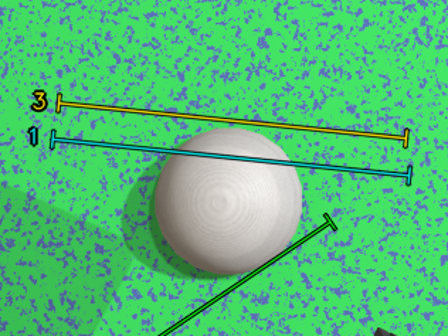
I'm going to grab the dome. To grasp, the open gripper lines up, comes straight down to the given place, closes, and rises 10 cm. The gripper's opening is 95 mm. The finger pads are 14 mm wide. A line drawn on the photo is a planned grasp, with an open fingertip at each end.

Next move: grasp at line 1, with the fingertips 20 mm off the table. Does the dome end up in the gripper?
No.
